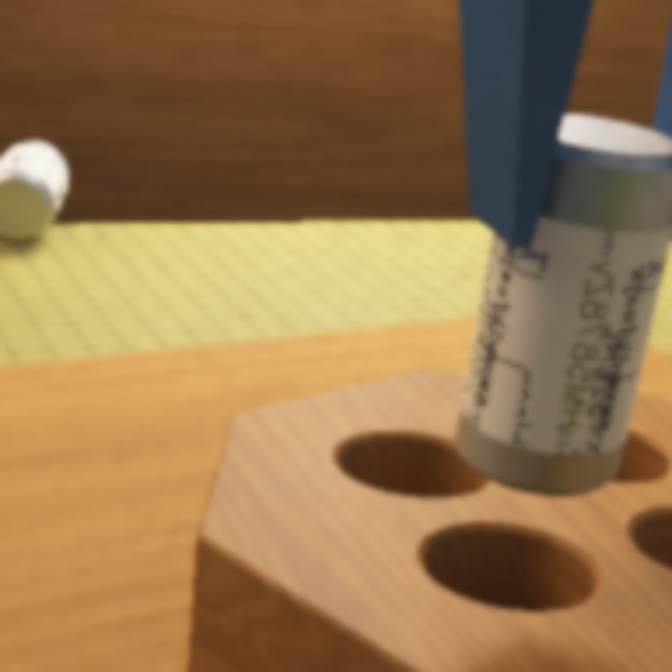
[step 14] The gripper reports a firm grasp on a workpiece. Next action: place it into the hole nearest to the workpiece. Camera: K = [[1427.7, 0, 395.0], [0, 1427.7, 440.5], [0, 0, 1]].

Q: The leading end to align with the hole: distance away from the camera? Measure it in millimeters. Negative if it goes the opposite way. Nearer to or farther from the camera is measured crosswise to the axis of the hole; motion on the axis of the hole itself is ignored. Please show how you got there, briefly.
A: Leading end at (533, 464), hole at (509, 564)
Gap along the axis ≈ 20.8 mm
Pushed straight in, it lands at (516, 570)
Its miss has a component of 4.7 px toward the camera
Scale that way ≈ 2.55 px/mm
Offset = 4.7 / 2.55 = 1.8 mm
=> 1.8

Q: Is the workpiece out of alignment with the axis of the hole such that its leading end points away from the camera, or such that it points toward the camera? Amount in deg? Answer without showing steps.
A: Away, 1 deg

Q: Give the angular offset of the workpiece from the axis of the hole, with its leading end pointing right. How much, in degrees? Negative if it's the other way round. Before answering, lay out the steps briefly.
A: Leading end at (533, 464)
50 mm back along its center line: (592, 182)
If it were straight, that would be at (580, 179)
The difference has a component of 12.0 px right
At about 6.32 px/mm, that's 12.0 / 6.32 = 1.9 mm
Its tail end leans asin(1.9 / 50) = 2° that way, so its leading end points left
=> -2
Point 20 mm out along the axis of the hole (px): (526, 463)
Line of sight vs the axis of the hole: 63 deg
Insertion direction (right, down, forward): [-0.11, 0.92, 0.39]
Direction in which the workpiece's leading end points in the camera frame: [-0.15, 0.90, 0.41]
